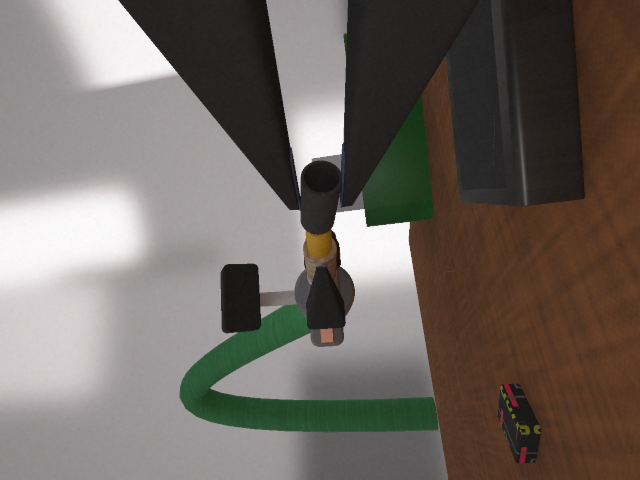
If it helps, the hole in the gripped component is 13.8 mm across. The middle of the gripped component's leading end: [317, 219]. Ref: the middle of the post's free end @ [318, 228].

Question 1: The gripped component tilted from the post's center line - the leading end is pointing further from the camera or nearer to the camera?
further
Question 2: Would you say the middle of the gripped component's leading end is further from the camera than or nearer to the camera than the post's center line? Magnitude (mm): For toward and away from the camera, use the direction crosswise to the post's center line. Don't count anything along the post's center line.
nearer, 0.1 mm
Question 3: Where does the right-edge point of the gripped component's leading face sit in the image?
[334, 218]
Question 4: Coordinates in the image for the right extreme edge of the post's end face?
[328, 227]
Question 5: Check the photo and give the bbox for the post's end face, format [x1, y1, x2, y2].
[307, 219, 328, 237]
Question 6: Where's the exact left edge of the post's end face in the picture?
[307, 228]
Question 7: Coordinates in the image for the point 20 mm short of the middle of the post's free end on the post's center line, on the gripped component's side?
[316, 205]
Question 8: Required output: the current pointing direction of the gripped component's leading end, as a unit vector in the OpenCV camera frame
[-0.06, 0.43, 0.90]
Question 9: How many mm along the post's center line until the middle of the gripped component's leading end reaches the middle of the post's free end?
8.1 mm
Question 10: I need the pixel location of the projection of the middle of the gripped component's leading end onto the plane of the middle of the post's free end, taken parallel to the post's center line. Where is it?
[318, 228]
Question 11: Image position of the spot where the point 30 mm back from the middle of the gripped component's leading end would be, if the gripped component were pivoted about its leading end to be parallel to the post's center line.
[314, 180]
